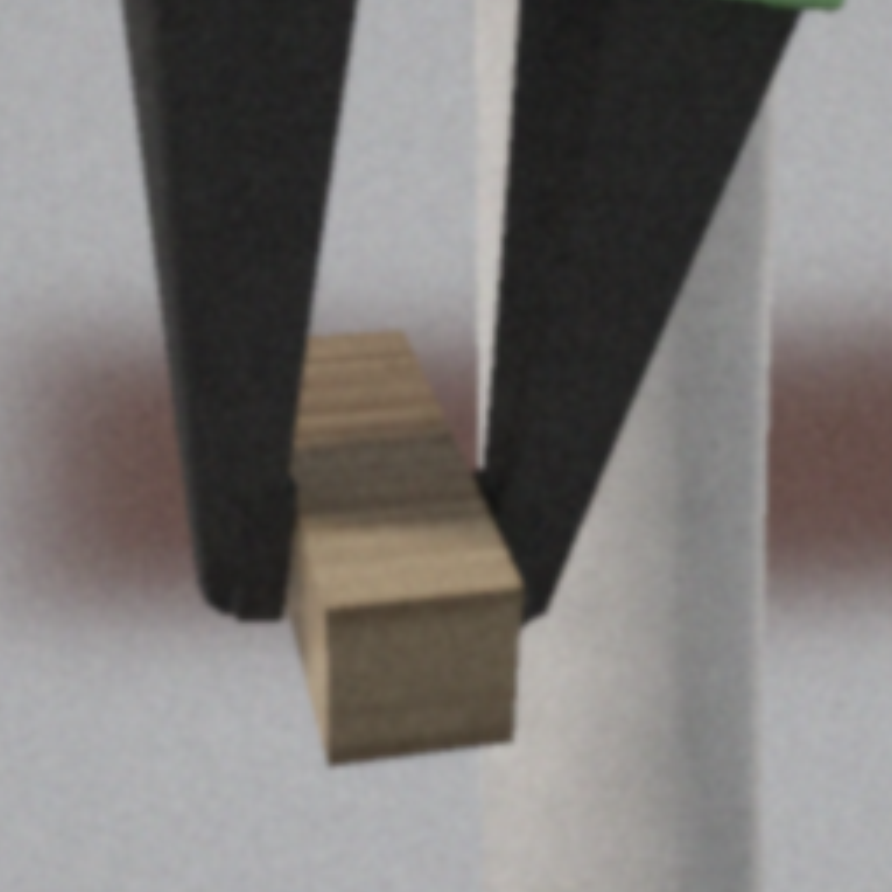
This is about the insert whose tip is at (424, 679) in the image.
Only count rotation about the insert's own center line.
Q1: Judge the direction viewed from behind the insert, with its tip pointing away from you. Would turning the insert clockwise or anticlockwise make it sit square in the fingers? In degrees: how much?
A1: anticlockwise, 9.6°

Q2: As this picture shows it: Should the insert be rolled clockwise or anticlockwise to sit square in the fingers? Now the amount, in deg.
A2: clockwise, 9.6°

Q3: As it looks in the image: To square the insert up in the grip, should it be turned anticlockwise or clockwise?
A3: clockwise

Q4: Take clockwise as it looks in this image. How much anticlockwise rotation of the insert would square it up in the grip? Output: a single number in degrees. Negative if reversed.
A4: -9.6
